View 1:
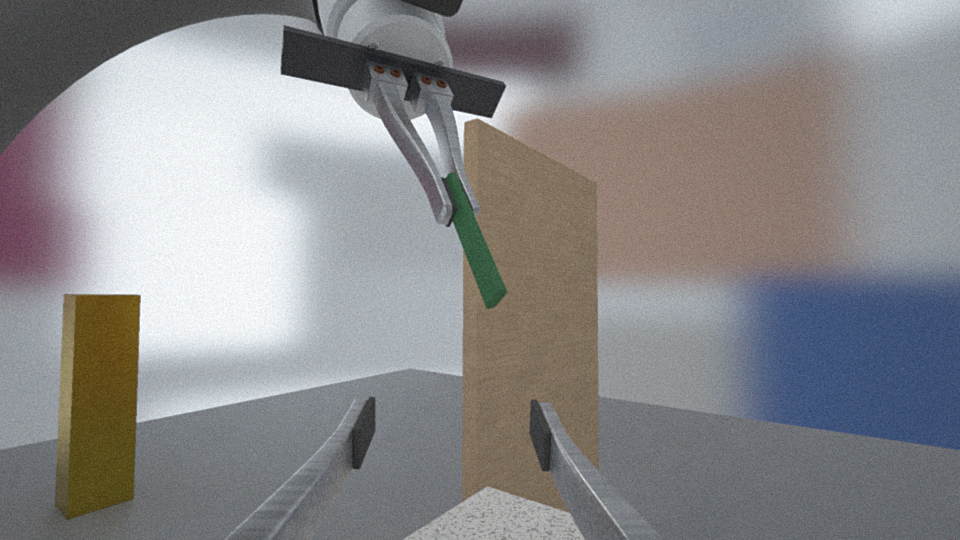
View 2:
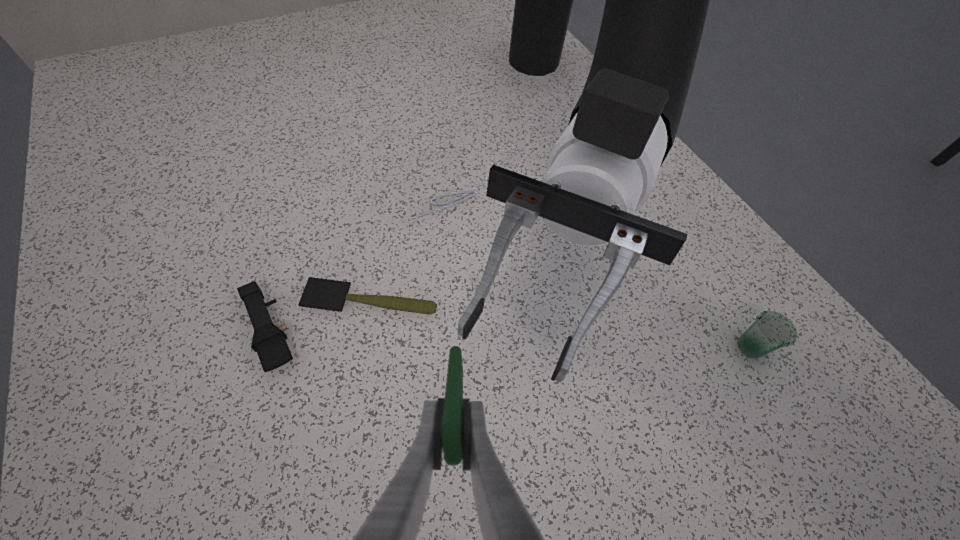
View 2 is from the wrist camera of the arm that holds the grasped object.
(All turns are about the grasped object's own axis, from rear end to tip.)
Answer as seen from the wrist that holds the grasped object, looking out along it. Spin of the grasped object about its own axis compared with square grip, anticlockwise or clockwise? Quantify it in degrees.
7° anticlockwise

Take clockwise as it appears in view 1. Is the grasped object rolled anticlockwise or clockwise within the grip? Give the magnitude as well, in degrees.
7° clockwise

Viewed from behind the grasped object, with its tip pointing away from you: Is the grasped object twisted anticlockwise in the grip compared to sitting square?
Yes
